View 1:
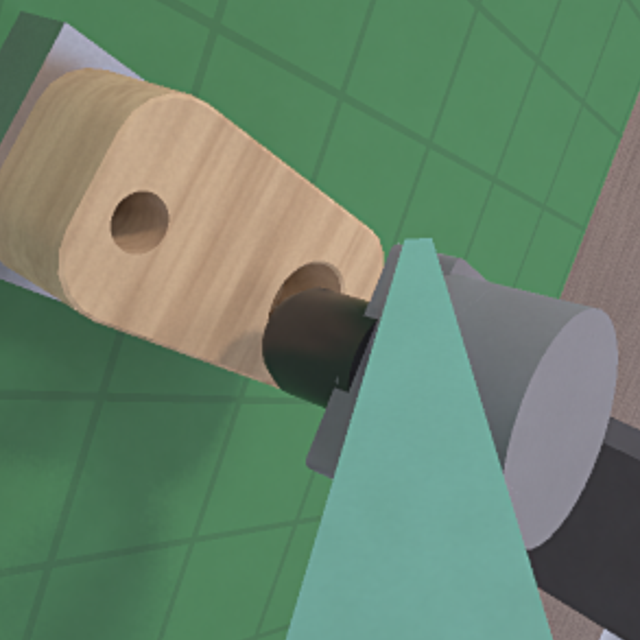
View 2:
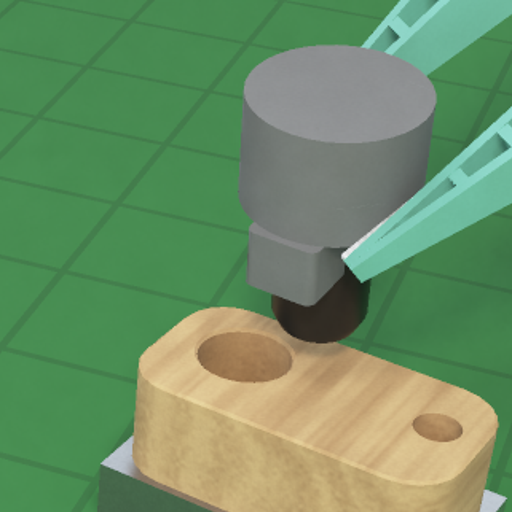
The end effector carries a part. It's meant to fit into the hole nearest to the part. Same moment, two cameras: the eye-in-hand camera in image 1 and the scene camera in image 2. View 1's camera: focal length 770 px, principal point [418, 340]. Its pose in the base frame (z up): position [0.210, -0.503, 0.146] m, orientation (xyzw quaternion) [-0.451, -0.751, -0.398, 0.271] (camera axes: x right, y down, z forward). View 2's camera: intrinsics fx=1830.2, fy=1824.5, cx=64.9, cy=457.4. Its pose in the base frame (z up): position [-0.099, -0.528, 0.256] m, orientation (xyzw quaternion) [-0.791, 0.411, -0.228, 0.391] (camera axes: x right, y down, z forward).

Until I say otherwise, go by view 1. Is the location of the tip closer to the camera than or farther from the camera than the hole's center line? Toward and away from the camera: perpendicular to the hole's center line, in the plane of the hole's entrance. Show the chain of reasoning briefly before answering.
View 1: tip at [295, 337], hole at [308, 311]
View 2: tip at [318, 318], hole at [245, 354]
Let g be the gap along the axis, d the offset away from view 1's camera, and s the offset downward in view 1
s ≈ 5.6 mm
In view 1 it looks -0.1 mm out along the axis: 0.76 g + 0.65 d - 0.01 s = -0.1
In view 2 it looks 14.6 mm across the axis (right is positive): -0.9 d + 0.44 s = 14.6
Solving: g = 11.5 mm, d = -13.5 mm
=> Closer
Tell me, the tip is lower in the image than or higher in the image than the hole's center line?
Lower
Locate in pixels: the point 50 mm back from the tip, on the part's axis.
[533, 419]
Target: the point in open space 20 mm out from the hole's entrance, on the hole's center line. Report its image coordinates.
[379, 345]
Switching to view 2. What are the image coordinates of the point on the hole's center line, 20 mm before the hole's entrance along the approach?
[254, 275]
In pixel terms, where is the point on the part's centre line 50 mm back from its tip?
[337, 116]
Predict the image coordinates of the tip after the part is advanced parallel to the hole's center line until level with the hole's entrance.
[311, 363]
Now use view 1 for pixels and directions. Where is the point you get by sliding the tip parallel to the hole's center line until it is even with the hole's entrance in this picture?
[255, 316]
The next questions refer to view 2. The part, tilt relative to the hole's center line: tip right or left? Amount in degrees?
Right, 2°
